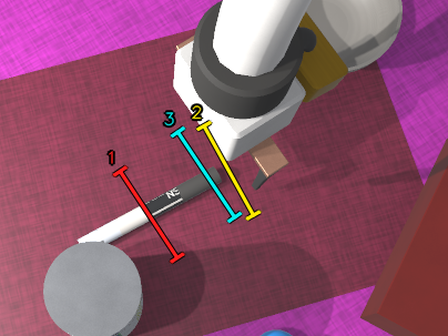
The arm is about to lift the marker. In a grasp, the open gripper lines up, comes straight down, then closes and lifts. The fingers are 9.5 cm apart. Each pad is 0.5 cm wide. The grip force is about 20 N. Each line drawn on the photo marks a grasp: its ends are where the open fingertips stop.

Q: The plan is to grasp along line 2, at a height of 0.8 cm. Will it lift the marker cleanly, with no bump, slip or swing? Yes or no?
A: No
